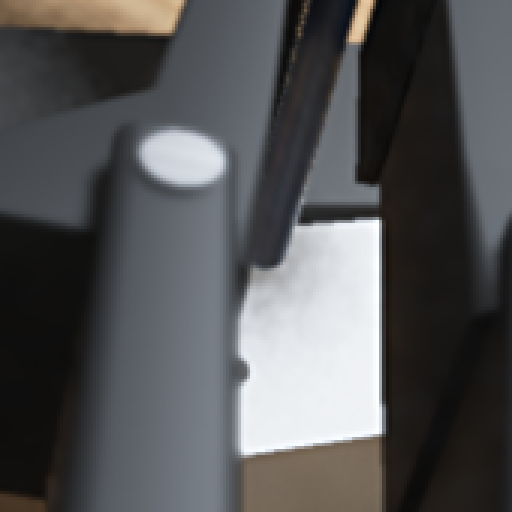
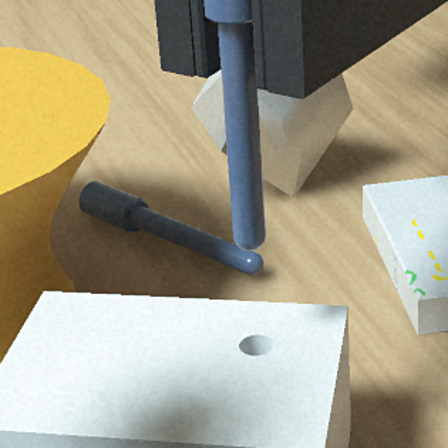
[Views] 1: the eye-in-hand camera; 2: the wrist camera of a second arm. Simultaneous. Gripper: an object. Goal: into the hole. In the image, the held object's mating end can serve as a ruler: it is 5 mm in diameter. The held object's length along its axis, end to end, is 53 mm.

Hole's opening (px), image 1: [227, 369]
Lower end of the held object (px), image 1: [261, 264]
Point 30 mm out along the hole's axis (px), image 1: [282, 167]
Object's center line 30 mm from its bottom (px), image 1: [323, 38]
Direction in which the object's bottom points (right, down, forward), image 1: [-0.24, 0.86, 0.45]
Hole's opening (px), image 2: [256, 345]
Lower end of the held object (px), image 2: [250, 248]
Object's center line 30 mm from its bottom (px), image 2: [238, 64]
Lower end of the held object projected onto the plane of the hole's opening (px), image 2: [256, 341]
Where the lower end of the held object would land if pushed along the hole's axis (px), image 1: [231, 375]

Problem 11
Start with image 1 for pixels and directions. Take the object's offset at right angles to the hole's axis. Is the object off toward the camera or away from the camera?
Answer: toward the camera

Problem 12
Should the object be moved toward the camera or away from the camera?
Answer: away from the camera

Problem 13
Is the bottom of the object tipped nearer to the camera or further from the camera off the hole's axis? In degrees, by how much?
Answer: 0 degrees

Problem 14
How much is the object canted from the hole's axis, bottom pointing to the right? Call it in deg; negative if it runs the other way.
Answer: 0
